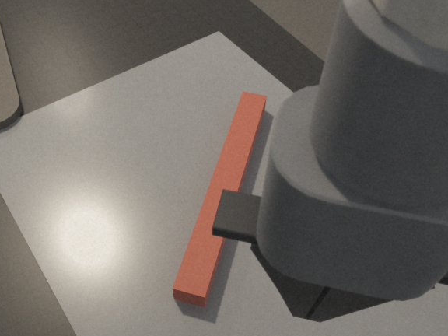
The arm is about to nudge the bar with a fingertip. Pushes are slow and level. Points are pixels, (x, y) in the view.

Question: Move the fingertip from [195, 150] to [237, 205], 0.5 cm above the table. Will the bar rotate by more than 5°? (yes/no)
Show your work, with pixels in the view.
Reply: In the view, it goes mostly down.
The center of mass is at [226, 183].
The push's line passes through the center of mass.
Pushing down, through the center of mass, slides it with almost no turn.
Answer: no
